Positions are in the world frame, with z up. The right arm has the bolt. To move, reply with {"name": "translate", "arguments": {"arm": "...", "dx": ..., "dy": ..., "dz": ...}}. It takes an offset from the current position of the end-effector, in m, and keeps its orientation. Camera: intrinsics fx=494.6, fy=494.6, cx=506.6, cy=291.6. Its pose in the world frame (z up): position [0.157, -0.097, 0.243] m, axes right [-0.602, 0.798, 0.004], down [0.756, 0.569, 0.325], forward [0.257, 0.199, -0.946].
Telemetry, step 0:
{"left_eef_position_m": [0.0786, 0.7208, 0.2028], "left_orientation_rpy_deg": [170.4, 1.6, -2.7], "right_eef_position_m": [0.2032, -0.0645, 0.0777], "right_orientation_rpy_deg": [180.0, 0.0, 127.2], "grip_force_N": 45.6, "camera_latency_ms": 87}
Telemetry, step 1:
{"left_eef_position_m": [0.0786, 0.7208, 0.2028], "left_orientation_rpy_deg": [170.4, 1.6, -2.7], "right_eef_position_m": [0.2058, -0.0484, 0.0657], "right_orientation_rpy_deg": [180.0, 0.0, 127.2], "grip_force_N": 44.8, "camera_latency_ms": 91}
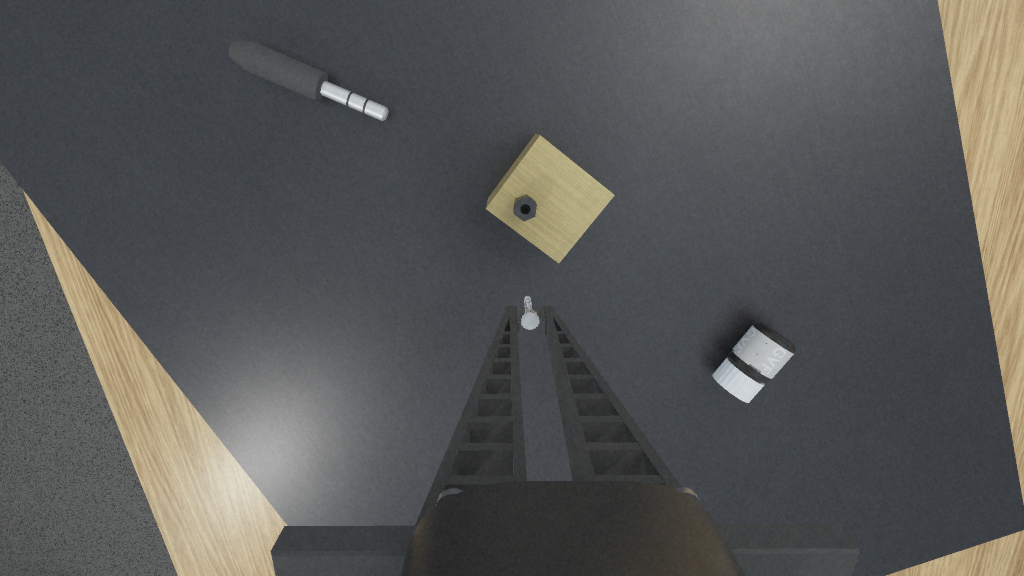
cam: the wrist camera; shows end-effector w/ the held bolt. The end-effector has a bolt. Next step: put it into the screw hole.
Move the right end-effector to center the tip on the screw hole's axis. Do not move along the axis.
{"name": "translate", "arguments": {"arm": "right", "dx": -0.0287, "dy": -0.0229, "dz": 0.0000}}
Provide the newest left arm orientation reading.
[170.4, 1.6, -2.7]
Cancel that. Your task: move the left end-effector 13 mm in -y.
{"name": "translate", "arguments": {"arm": "left", "dx": 0.0000, "dy": -0.0130, "dz": 0.0000}}
